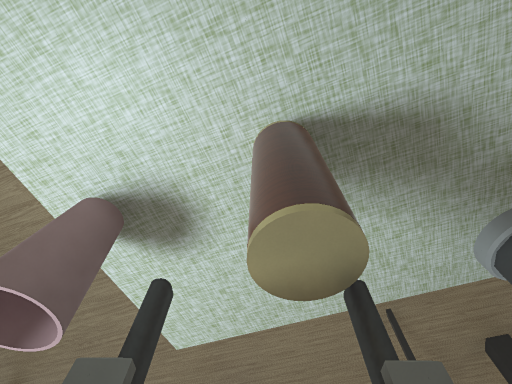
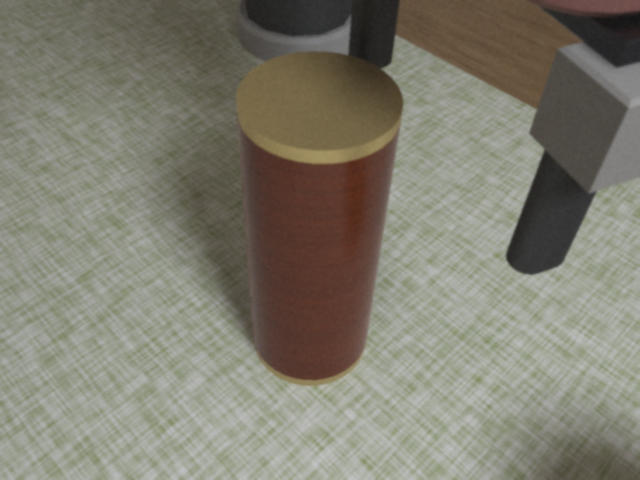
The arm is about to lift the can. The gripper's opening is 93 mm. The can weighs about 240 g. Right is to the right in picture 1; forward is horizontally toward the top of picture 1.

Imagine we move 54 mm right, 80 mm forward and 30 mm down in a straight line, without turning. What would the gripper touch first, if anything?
Nothing
